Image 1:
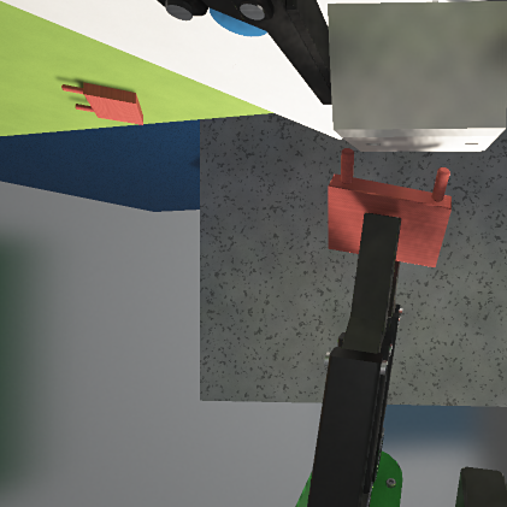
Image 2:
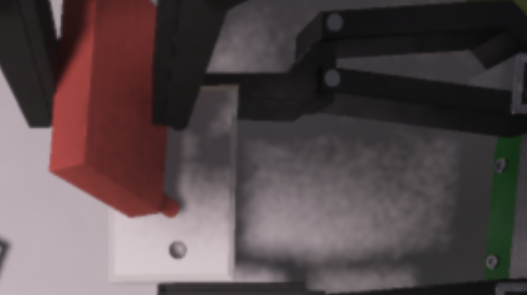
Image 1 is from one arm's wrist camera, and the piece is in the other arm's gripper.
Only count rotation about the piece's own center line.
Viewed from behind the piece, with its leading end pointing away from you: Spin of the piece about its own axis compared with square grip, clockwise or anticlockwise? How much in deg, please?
5 degrees clockwise

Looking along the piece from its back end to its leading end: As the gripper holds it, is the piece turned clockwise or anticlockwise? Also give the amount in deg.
5 degrees clockwise

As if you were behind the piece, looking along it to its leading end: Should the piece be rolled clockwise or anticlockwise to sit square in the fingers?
anticlockwise

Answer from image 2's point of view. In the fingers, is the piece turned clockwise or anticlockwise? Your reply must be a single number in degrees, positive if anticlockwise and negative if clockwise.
-5
